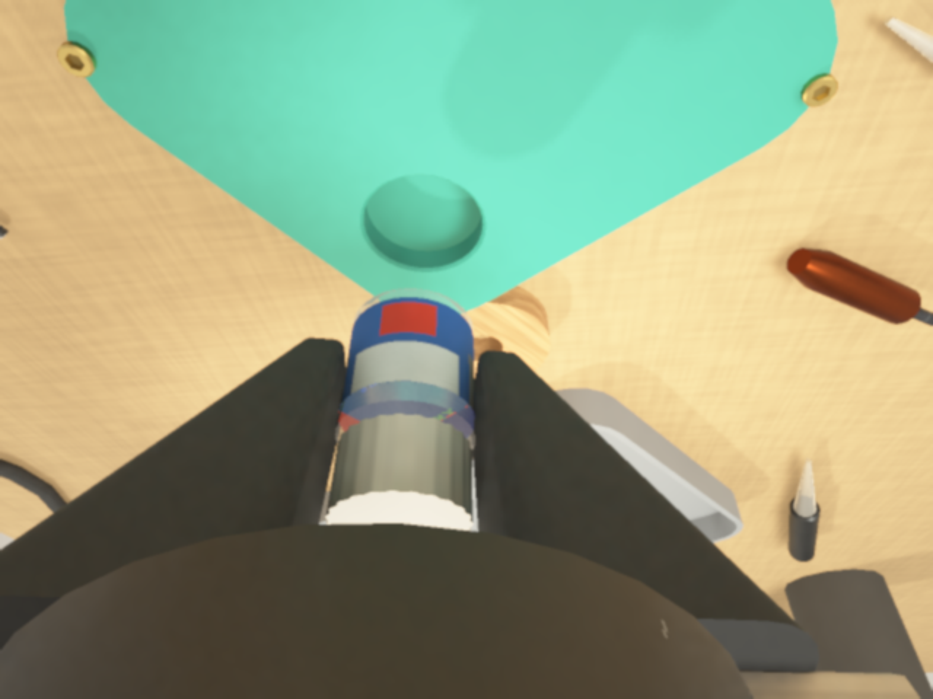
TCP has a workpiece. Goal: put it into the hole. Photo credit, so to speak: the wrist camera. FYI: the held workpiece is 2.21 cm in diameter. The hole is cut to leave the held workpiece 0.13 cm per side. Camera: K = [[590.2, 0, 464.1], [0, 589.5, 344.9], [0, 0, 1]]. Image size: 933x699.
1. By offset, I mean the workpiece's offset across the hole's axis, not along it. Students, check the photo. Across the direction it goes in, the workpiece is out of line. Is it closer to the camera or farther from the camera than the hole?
Farther

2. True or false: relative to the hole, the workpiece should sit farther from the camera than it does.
False

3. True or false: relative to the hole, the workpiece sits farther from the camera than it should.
True

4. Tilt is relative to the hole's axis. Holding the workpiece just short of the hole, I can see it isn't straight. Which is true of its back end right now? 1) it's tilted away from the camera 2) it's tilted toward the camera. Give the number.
2

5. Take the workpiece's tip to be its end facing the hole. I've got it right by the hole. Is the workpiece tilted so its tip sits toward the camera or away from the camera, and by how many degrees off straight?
Tip away from the camera, 2.2°
